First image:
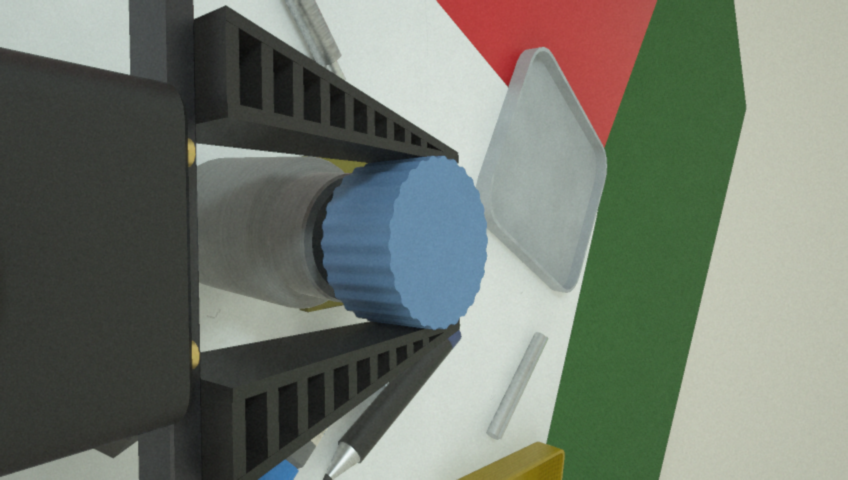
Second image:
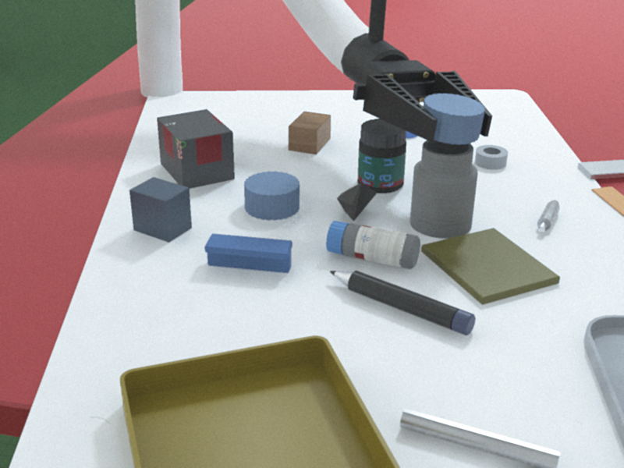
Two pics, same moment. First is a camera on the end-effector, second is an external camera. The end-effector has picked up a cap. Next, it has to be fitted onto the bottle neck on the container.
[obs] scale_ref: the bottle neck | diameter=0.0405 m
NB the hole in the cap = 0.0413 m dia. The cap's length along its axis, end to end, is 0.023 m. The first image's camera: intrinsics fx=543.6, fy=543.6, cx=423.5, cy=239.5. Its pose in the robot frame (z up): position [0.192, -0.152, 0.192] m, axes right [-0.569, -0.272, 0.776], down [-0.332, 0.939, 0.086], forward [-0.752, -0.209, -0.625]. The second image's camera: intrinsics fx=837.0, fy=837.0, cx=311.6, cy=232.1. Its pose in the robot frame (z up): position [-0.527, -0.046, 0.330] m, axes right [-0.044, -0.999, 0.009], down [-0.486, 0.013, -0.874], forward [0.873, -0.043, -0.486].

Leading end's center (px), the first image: (380, 242)
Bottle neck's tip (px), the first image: (353, 238)
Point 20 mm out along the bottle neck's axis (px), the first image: (402, 244)
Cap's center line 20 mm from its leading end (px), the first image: (435, 242)
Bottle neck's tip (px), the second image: (448, 146)
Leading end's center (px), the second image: (449, 132)
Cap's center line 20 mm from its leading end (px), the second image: (453, 108)
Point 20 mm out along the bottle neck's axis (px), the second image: (450, 122)
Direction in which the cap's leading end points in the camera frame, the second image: [-0.10, 0.87, 0.49]
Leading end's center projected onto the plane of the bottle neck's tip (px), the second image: (447, 145)
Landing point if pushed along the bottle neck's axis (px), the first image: (353, 238)

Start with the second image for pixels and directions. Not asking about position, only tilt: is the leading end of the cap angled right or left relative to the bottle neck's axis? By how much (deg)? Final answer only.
Left, 5°

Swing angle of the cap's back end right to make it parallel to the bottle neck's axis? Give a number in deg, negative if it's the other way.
-5

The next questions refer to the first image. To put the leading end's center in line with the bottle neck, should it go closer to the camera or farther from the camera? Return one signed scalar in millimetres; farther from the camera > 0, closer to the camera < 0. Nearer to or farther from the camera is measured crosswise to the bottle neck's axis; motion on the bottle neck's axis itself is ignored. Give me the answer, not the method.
0.2
